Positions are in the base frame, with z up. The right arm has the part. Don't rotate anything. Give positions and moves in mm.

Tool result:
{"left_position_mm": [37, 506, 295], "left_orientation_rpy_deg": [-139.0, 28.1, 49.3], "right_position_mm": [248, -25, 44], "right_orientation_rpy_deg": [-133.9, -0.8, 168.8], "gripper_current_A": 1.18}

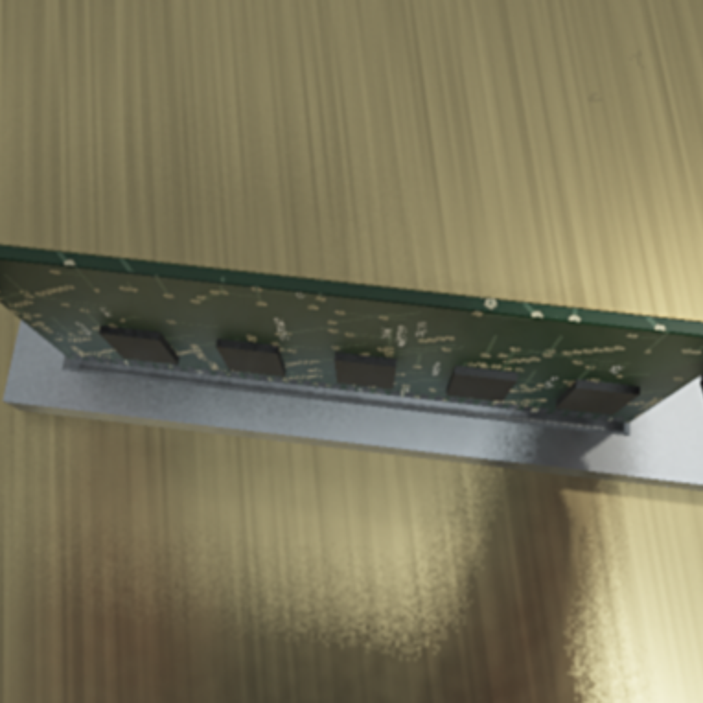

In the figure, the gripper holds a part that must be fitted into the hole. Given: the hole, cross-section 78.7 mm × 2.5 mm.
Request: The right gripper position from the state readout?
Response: [248, -25, 44]

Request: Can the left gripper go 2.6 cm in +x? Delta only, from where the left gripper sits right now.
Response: [26, 0, 0]
